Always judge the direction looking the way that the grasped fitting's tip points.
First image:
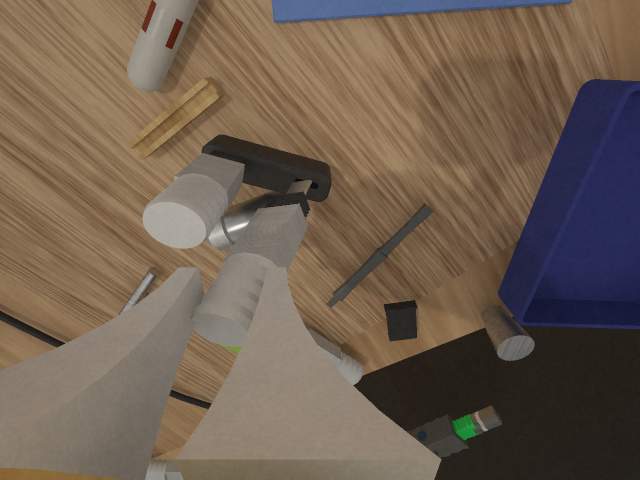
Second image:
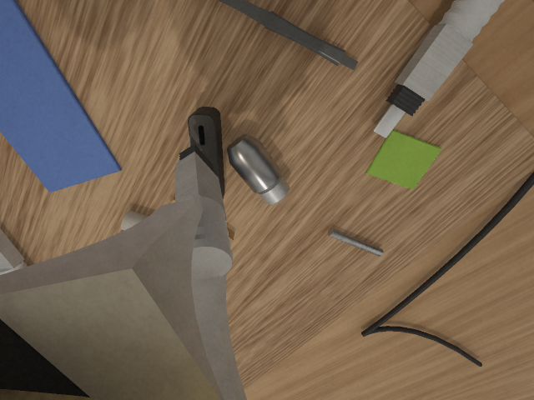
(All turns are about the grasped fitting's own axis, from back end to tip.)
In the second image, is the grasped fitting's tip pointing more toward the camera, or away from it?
away
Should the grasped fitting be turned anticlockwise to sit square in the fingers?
no
